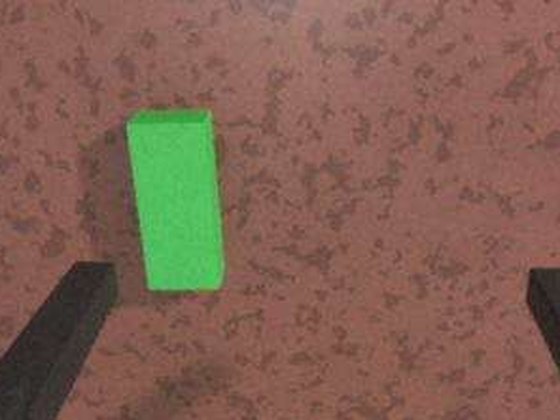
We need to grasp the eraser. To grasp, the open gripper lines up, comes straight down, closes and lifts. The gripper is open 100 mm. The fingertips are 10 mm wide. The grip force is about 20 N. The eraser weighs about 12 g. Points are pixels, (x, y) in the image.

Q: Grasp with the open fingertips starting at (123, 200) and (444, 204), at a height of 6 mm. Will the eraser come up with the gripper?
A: Yes.
